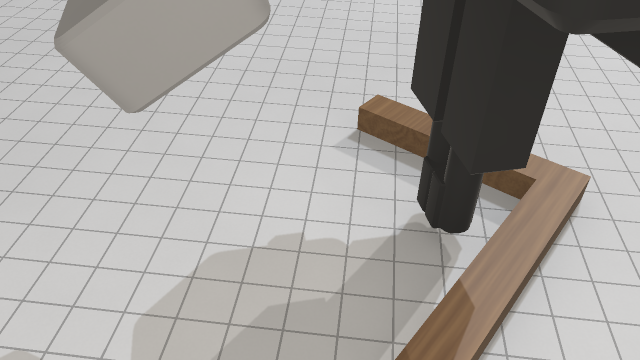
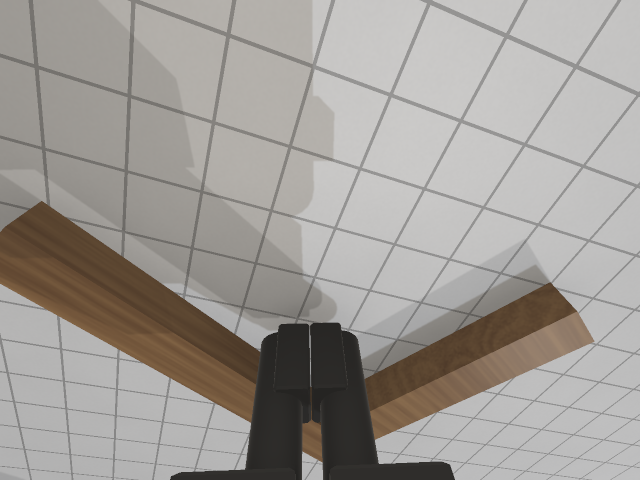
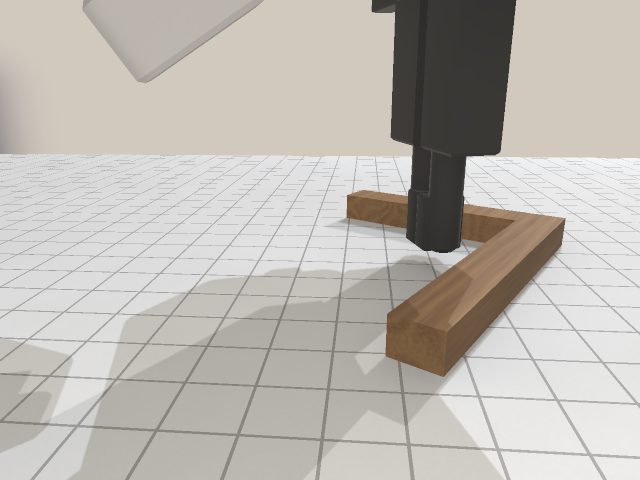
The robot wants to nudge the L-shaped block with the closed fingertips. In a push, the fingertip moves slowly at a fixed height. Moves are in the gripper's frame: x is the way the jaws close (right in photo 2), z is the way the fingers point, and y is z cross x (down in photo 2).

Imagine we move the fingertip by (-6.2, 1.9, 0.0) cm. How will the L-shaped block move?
It slides, and turns counterclockwise by about 25° (seen from above).

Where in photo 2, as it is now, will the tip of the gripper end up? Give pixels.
(100, 391)

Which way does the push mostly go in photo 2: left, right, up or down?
left
